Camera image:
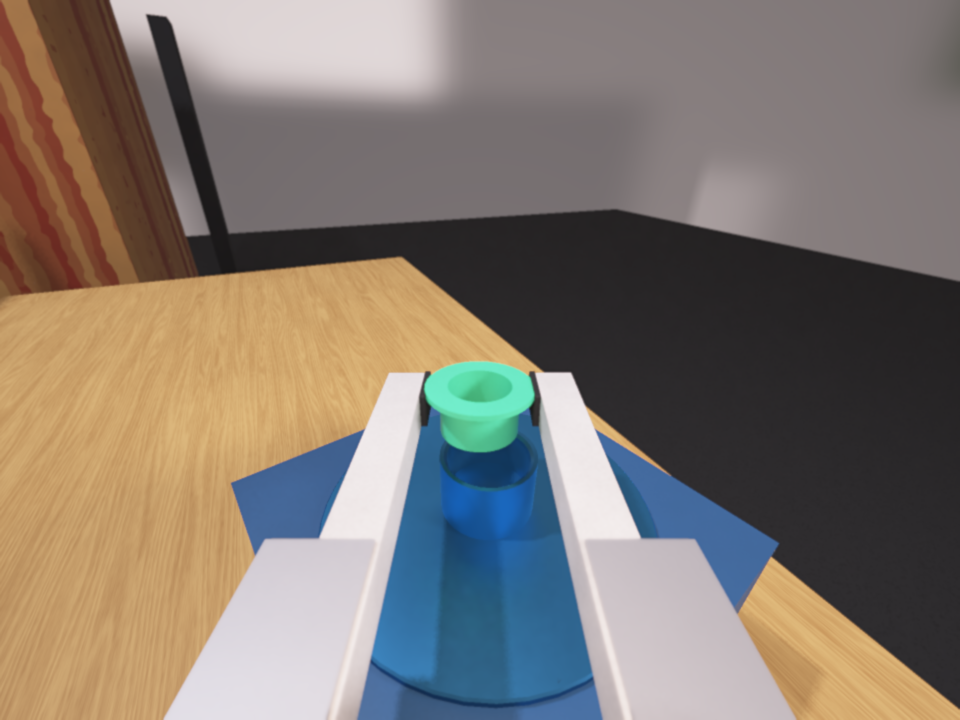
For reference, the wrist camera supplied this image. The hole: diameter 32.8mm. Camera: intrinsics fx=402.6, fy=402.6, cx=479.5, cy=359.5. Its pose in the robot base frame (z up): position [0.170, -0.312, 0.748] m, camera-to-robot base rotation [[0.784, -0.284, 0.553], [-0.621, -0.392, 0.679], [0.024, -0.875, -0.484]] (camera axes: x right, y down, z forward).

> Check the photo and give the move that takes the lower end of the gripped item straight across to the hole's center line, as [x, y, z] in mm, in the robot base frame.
[1.2, -4.9, 0.0]
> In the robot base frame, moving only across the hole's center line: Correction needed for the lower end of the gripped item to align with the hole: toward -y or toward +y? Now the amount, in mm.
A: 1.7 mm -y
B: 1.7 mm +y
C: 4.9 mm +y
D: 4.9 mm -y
D
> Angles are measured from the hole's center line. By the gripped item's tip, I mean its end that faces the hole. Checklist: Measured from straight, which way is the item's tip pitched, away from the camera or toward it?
The tip is pitched 3.1° toward the camera.
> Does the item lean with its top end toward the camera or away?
away
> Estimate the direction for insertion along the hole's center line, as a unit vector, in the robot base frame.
[0.00, 0.00, -1.00]
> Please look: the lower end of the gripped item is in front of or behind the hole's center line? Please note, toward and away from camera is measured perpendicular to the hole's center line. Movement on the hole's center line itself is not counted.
Behind
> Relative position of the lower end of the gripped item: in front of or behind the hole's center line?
Behind
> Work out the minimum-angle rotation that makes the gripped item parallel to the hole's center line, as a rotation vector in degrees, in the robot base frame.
[3, -2, 0]
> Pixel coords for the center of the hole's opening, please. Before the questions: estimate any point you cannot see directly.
(488,453)
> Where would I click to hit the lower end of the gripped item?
(479,427)
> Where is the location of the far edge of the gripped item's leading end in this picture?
(480,406)
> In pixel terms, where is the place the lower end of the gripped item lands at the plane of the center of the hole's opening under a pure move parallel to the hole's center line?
(478,448)
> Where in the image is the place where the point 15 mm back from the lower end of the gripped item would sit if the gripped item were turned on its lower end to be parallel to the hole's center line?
(480,394)
